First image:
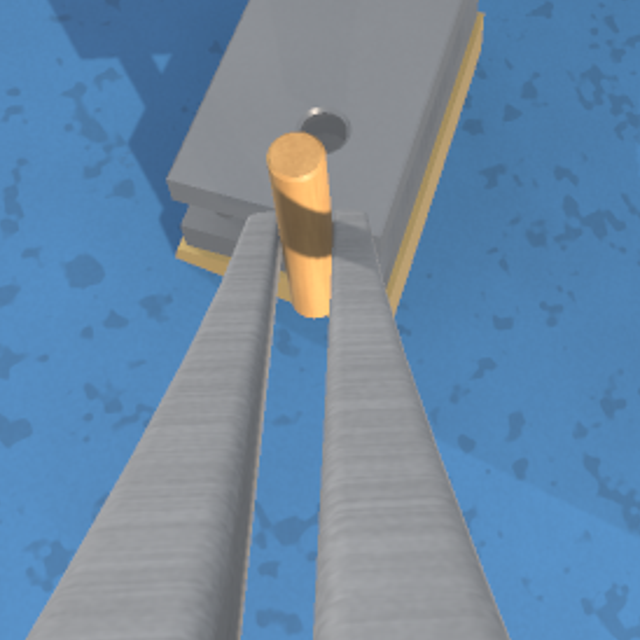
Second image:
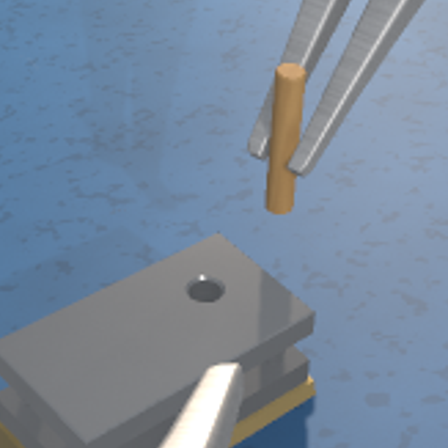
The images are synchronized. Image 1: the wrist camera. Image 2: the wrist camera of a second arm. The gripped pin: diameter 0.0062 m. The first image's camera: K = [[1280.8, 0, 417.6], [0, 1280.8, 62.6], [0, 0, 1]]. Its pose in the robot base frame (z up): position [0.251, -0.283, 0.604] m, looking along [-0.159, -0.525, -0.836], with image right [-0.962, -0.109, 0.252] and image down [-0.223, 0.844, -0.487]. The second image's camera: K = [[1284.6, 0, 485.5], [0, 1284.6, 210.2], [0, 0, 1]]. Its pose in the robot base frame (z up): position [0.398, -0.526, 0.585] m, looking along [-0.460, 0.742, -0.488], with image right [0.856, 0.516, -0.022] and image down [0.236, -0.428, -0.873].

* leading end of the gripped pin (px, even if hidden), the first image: (315, 296)
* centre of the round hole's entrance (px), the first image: (323, 130)
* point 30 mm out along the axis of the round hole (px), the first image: (310, 1)
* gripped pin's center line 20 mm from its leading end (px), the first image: (305, 223)
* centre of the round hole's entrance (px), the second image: (205, 289)
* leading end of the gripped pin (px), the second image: (278, 206)
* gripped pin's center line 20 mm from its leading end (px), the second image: (285, 133)
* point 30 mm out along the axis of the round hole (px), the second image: (210, 173)
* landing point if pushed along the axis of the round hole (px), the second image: (277, 220)
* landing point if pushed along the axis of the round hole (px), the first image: (316, 309)

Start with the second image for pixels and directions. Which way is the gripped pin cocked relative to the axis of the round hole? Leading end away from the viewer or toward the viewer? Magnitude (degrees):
0°

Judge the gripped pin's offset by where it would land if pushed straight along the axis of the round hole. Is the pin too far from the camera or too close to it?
Too far from the camera, by 23.2 mm.

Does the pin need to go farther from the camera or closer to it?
Closer to the camera, by 23.2 mm.

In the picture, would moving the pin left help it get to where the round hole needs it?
Yes

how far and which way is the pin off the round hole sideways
14.0 mm right

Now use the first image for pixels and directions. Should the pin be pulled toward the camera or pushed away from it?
pushed

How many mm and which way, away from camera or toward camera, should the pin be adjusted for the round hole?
26.9 mm away from the camera.
